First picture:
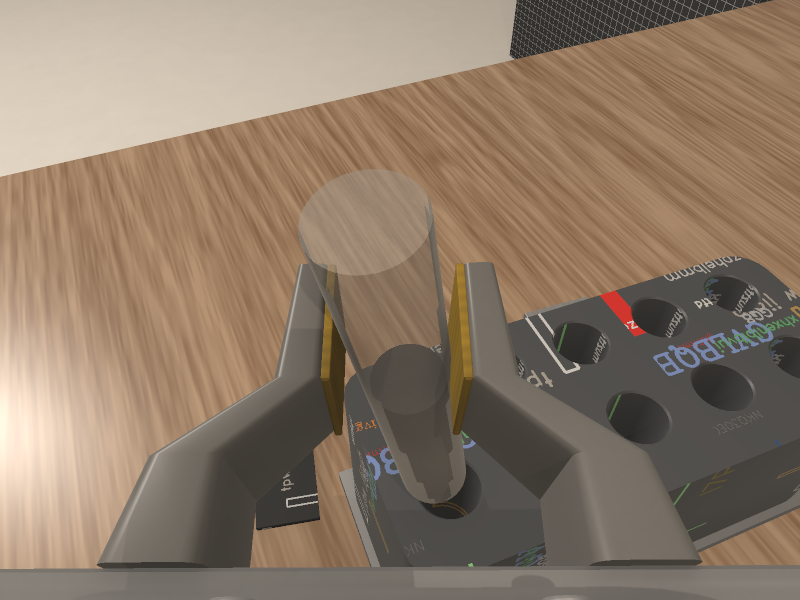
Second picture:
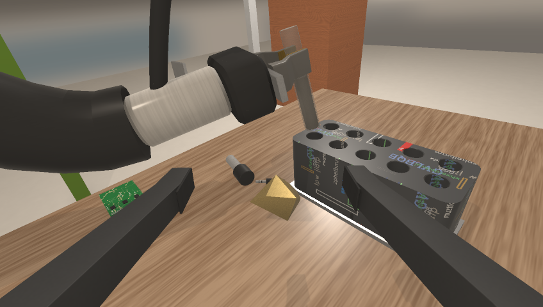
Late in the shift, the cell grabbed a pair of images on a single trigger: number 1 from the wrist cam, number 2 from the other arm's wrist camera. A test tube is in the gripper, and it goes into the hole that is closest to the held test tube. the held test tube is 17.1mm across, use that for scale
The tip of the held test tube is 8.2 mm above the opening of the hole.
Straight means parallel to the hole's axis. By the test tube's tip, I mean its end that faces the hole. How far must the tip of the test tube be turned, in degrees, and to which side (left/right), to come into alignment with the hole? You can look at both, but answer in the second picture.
13 degrees, left
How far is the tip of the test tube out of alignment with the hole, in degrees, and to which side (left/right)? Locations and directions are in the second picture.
13 degrees, right
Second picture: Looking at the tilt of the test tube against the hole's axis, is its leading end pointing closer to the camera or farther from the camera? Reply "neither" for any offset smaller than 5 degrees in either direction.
neither
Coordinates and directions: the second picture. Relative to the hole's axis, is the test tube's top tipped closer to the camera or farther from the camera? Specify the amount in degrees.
1 degree farther
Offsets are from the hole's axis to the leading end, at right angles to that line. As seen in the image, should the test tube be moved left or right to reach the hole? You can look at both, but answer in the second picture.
Right
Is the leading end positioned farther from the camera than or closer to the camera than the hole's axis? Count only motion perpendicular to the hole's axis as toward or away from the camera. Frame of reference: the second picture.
Farther
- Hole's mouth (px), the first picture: (449, 486)
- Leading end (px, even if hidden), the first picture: (433, 471)
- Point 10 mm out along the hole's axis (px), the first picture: (451, 468)
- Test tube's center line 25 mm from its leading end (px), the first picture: (424, 439)
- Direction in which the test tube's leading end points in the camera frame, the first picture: [0.14, 0.53, 0.83]
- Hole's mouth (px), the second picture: (314, 135)
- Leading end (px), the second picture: (312, 127)
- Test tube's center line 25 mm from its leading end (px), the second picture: (307, 106)
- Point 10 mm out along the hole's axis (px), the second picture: (314, 127)
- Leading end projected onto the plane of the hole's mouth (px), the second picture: (312, 134)
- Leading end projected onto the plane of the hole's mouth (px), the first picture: (432, 486)
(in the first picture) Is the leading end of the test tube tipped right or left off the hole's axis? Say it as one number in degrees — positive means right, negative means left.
6
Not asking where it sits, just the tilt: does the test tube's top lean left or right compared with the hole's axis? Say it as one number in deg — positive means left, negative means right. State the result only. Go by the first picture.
6
